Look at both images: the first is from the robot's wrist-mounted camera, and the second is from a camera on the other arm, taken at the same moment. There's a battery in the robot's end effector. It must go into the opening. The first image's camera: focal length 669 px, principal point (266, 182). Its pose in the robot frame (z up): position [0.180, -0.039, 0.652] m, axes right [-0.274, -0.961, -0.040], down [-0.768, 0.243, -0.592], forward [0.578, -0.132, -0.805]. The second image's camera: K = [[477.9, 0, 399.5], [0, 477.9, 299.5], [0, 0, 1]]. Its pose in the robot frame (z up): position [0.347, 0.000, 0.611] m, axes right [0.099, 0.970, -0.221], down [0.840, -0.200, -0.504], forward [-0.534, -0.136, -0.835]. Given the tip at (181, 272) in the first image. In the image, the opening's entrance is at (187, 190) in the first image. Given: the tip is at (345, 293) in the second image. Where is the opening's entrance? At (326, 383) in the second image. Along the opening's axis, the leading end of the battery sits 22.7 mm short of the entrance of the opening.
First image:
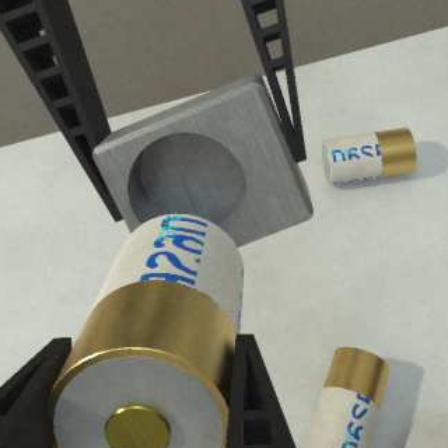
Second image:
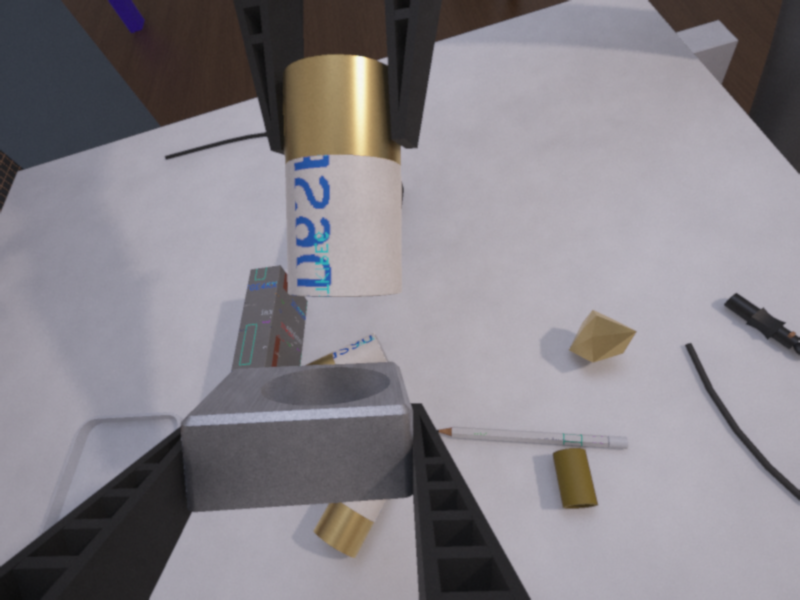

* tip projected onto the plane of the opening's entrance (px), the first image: (190, 240)
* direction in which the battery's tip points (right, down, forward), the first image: [0.00, -0.33, 0.95]
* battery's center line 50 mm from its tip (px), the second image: (343, 118)
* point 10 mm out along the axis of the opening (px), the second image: (325, 347)

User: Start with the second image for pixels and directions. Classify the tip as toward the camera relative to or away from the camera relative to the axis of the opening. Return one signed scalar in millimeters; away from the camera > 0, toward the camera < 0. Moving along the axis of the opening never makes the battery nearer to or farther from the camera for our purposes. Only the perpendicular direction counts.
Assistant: +14

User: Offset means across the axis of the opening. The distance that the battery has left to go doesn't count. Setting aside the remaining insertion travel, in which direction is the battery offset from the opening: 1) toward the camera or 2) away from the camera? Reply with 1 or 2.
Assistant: 2

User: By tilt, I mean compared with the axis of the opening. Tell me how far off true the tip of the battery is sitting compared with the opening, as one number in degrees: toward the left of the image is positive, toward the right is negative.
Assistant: 2°

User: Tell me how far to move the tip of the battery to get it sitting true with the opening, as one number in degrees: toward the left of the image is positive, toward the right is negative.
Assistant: -2°
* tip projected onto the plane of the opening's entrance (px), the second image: (348, 368)
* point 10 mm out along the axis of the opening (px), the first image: (183, 201)
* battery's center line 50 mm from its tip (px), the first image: (149, 390)

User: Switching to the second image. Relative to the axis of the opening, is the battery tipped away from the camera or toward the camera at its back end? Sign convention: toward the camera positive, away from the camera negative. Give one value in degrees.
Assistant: -2

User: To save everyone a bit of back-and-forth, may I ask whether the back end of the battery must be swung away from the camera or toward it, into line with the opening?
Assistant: Toward
